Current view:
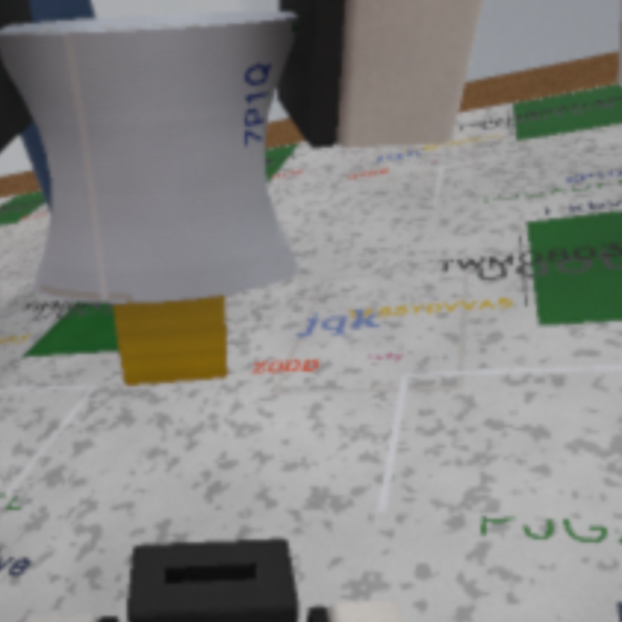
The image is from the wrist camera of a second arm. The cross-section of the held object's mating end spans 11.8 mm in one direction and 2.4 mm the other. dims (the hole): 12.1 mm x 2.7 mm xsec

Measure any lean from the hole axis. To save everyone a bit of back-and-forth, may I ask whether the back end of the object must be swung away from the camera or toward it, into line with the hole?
Away
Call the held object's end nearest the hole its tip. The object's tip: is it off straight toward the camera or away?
Away, by 2°.
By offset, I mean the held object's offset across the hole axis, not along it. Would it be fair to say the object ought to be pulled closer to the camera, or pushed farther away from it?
pulled
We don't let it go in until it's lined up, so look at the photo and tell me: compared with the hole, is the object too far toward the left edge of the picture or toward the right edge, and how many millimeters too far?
Toward the left edge, 2.9 mm
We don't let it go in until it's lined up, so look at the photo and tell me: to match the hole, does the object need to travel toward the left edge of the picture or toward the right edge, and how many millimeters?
Toward the right edge, 2.9 mm
